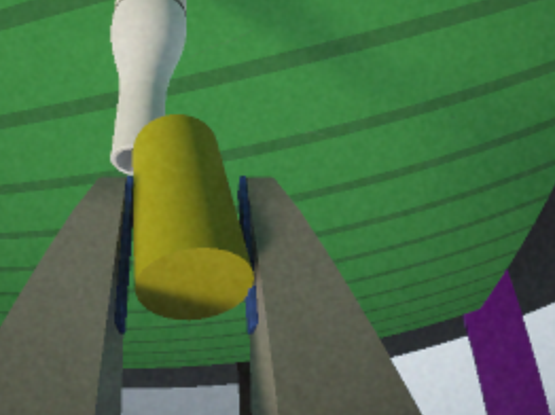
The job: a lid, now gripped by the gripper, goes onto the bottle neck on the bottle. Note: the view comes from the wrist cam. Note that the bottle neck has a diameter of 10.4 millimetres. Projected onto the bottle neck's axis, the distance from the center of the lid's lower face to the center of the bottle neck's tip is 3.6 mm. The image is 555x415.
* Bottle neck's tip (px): (136, 161)

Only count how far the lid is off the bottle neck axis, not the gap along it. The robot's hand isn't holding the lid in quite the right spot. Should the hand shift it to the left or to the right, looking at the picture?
It should shift it to the left.

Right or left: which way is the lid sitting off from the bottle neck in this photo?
right
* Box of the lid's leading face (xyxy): [132, 113, 217, 182]
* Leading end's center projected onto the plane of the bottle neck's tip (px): (175, 133)
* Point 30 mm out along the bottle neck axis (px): (126, 305)
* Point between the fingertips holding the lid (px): (186, 184)

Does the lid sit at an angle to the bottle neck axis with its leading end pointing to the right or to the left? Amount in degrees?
4 degrees left

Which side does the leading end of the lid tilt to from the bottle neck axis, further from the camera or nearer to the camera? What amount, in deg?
18 degrees further
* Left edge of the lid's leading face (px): (132, 148)

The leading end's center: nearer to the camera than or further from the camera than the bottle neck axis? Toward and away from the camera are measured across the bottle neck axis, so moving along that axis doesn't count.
Nearer

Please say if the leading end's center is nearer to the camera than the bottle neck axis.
Yes
